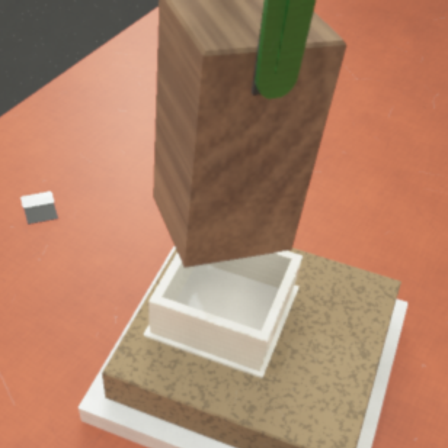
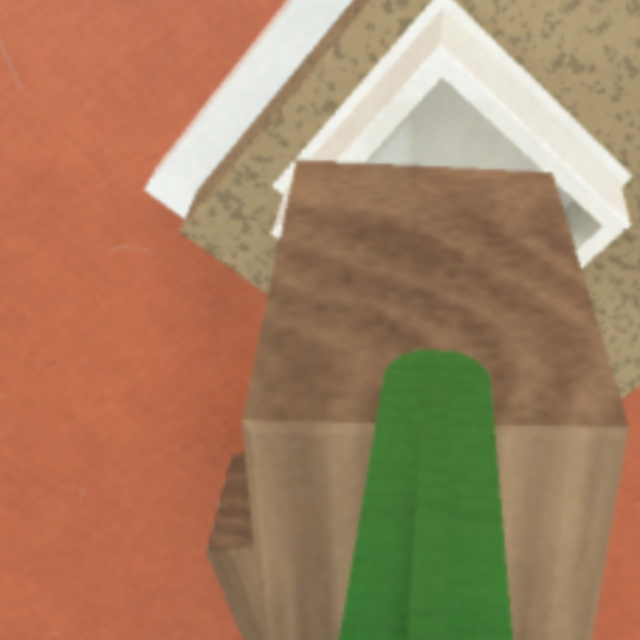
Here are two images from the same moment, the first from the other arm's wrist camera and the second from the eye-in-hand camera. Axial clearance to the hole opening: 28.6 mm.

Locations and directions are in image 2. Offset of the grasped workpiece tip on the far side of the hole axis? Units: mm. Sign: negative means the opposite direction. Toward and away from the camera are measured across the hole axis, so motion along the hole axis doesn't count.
-4.4
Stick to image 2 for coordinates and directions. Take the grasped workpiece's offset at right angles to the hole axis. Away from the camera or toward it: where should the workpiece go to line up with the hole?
Away from it
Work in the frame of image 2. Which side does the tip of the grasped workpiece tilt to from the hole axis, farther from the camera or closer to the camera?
farther
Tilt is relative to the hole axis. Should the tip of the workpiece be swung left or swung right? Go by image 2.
It should be swung right.
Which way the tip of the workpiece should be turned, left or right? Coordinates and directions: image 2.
It should be turned to the right.
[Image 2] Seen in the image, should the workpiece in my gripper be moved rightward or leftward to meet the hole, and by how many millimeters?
Rightward, 5.2 mm
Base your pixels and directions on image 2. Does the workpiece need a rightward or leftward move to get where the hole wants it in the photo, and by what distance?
Rightward, 5.2 mm
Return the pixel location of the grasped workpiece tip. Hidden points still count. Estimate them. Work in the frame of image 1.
[219, 224]
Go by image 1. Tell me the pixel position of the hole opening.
[228, 277]
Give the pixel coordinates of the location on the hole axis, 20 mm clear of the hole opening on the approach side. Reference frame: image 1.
[233, 245]
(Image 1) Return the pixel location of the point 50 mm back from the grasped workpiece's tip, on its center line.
[236, 109]
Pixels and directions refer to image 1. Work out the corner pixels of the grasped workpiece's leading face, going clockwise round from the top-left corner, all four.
[155, 200], [249, 187], [288, 250], [185, 267]
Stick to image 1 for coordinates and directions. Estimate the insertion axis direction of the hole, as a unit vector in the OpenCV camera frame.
[-0.04, 0.58, 0.82]
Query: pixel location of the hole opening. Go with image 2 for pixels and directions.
[451, 230]
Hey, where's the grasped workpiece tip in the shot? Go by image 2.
[423, 279]
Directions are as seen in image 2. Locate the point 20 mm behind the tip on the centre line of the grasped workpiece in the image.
[425, 333]
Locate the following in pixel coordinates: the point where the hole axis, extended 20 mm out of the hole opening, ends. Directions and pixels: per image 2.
[450, 279]
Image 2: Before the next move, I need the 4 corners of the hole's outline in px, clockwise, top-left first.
[442, 76], [603, 226], [459, 357], [298, 234]
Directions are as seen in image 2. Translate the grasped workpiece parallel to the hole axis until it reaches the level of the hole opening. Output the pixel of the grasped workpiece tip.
[427, 209]
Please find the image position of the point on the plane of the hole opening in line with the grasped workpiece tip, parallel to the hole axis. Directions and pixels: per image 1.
[214, 272]
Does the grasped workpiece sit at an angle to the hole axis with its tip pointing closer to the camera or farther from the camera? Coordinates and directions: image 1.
closer
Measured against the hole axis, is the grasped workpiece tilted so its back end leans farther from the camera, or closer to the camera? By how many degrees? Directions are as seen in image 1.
farther, 4 deg
